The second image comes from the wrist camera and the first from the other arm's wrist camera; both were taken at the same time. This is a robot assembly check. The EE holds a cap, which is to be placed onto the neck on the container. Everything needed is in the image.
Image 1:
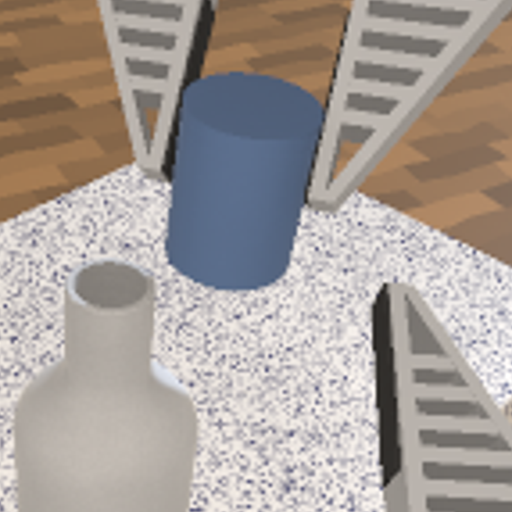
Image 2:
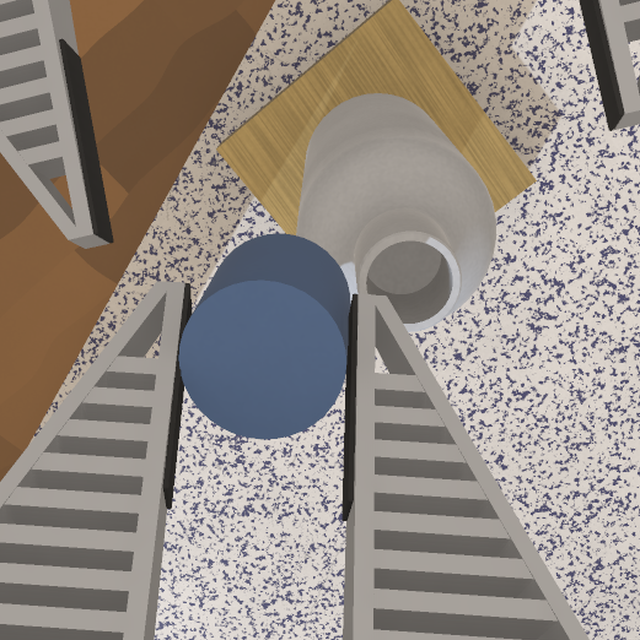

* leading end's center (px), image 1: [226, 253]
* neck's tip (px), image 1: [110, 284]
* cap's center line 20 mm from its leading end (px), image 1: [247, 135]
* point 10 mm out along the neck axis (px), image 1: [112, 232]
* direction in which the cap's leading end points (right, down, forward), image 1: [-0.07, 0.76, 0.65]
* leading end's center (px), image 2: [279, 302]
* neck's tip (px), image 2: [409, 282]
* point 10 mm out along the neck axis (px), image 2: [415, 302]
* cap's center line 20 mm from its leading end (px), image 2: [265, 348]
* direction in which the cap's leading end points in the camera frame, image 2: [0.11, -0.31, 0.94]
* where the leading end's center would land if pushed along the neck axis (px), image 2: [282, 282]
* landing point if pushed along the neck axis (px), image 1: [220, 306]

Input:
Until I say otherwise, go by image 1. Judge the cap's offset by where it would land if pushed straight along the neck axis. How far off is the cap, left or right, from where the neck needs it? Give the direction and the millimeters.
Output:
17.5 mm right

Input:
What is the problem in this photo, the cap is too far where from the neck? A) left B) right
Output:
B

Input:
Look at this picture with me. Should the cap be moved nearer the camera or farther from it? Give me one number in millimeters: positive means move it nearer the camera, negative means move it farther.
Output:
-3.4 mm

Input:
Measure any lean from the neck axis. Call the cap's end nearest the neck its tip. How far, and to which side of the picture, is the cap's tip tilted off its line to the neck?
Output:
2° to the left
